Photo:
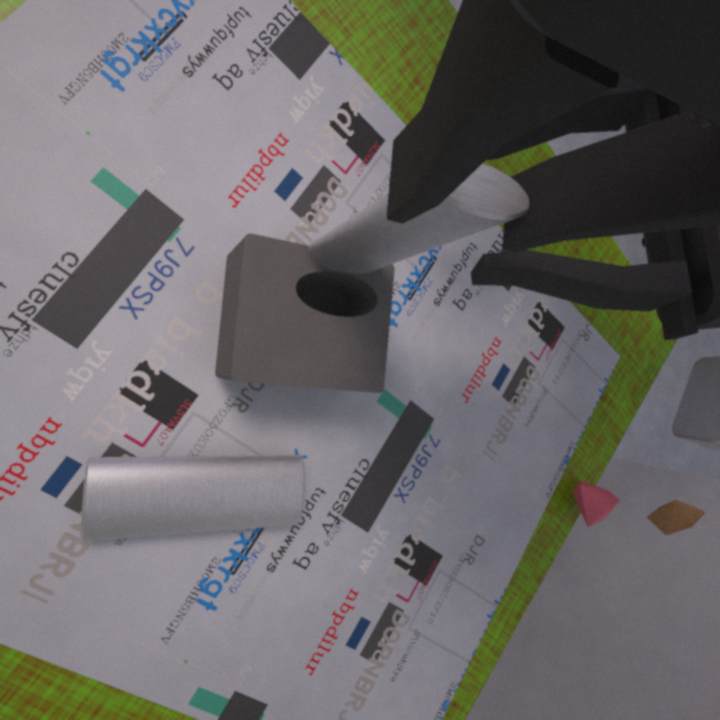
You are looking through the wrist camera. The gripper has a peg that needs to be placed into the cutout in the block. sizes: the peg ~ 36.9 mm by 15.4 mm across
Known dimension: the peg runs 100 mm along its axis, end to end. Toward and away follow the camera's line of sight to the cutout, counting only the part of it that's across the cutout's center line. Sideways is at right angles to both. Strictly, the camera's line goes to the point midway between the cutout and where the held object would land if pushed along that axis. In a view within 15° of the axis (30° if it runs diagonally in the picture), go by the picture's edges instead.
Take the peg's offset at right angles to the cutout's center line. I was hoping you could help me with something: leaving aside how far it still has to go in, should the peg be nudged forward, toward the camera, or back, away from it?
forward
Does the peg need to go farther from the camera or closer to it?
Closer to the camera, by 9.9 mm.
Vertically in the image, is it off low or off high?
High
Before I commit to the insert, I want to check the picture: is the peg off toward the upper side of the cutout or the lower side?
It's off toward the upper side in the picture.
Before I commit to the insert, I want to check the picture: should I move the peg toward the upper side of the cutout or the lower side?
Move it toward the lower side in the picture.
